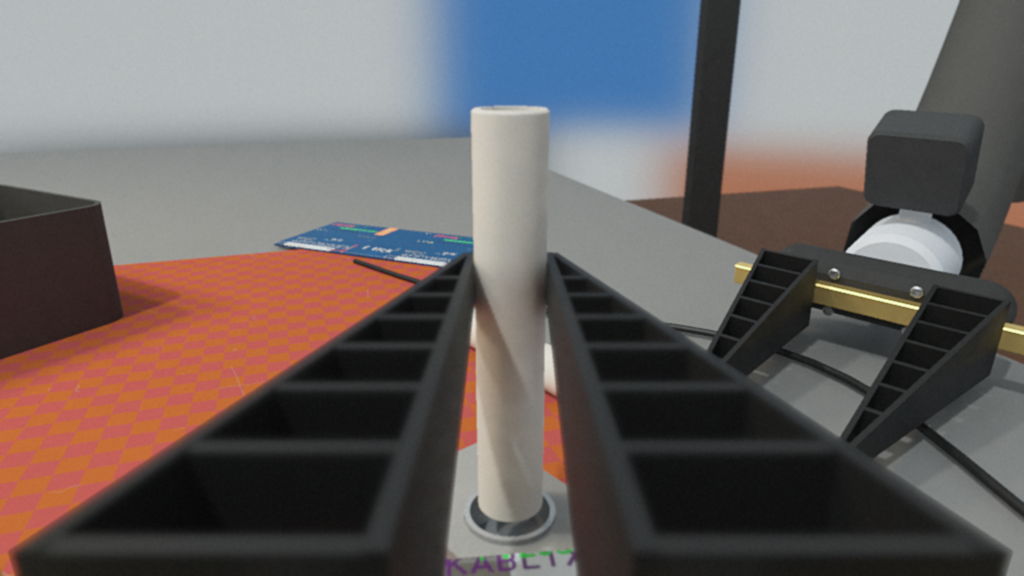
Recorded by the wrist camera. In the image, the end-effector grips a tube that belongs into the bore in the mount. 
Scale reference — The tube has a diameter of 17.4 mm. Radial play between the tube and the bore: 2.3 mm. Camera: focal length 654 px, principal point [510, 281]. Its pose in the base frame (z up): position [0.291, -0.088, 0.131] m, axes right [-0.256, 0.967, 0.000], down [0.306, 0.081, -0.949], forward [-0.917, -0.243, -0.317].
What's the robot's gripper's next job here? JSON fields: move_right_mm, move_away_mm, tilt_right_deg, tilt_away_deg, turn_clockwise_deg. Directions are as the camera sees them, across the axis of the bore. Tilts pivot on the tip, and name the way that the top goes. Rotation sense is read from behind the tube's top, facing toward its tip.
{"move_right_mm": -0.2, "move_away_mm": -1.4, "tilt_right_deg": 0, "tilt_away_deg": 0, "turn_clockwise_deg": 0}
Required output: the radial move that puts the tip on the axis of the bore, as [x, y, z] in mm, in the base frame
[1.4, 0.2, 0.0]
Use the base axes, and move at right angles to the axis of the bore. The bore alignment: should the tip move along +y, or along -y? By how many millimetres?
0 mm
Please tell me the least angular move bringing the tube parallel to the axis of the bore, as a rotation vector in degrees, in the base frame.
[0, 0, 0]
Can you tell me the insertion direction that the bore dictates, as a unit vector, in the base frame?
[0.00, 0.00, -1.00]
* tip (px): [510, 500]
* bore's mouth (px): [509, 509]
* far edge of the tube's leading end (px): [510, 481]
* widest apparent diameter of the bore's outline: 80 px
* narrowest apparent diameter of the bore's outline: 52 px
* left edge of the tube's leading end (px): [478, 500]
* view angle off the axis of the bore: 52 degrees
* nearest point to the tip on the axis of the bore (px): [509, 504]
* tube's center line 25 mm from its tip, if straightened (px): [510, 420]
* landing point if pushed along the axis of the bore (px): [510, 505]
